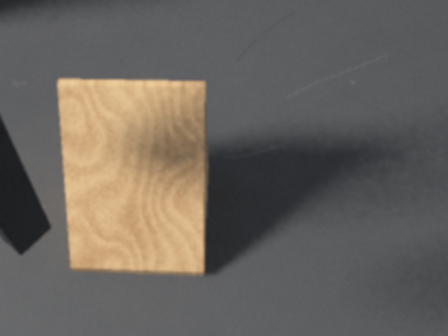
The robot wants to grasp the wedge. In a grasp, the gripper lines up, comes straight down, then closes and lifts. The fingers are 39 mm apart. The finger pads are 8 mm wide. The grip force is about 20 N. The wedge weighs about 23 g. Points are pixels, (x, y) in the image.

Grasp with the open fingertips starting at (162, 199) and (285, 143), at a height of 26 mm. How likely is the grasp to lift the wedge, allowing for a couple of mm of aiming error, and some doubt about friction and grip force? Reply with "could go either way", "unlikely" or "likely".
unlikely
